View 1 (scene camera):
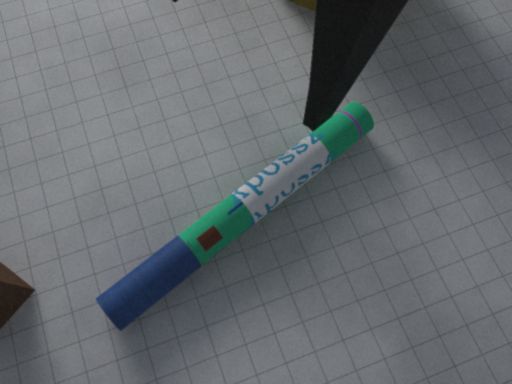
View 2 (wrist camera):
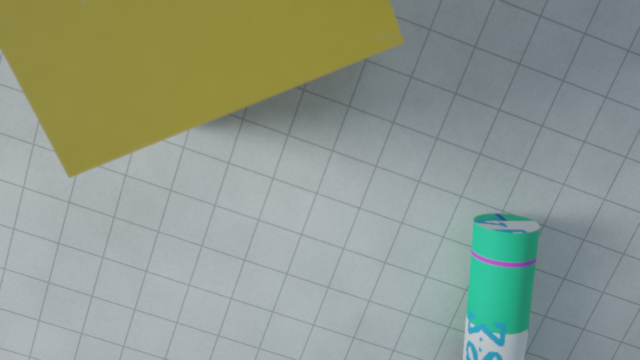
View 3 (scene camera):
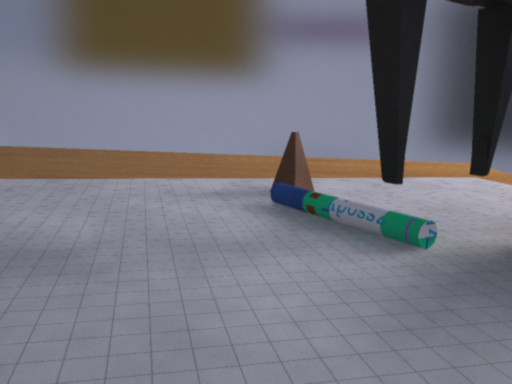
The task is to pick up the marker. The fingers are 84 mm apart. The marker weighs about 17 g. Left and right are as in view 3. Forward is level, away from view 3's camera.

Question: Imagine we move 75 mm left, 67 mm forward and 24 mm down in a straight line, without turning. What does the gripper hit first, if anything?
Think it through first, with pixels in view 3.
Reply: Path of the gripper's tip: [439, 179] to [309, 194]
Height above the table: 32 mm to 8 mm
Nothing is in the way.
Answer: Nothing
